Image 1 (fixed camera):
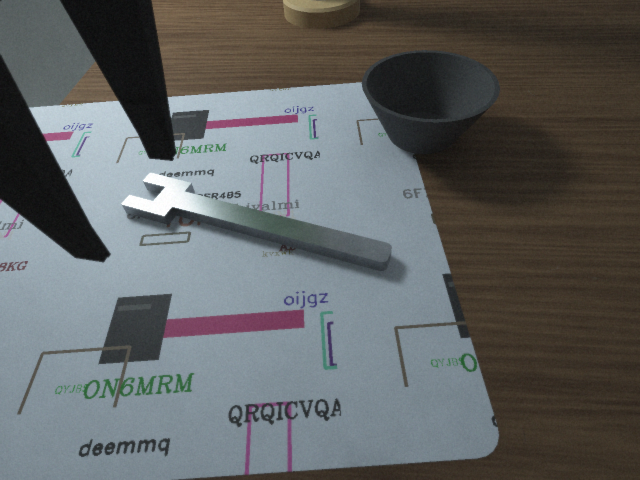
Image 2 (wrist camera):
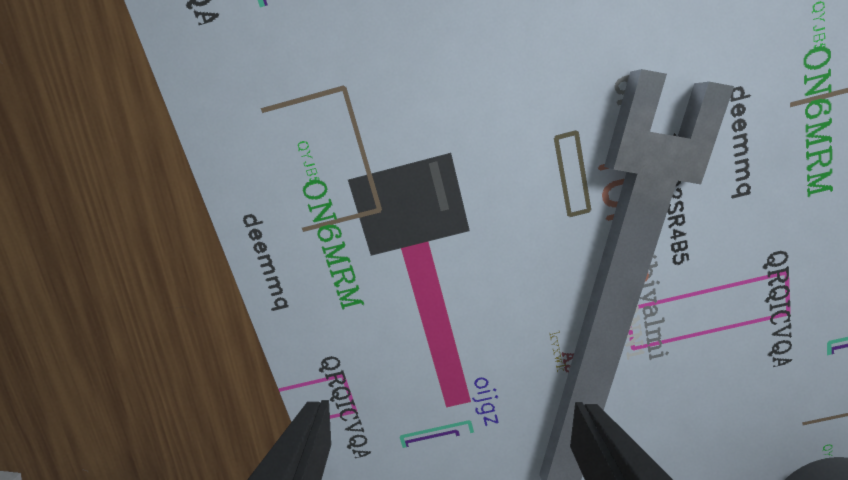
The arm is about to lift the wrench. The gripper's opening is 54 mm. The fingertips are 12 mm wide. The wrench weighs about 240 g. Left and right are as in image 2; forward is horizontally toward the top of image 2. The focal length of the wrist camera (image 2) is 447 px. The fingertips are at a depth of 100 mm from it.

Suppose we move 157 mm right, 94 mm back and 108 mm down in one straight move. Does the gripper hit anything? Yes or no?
Yes
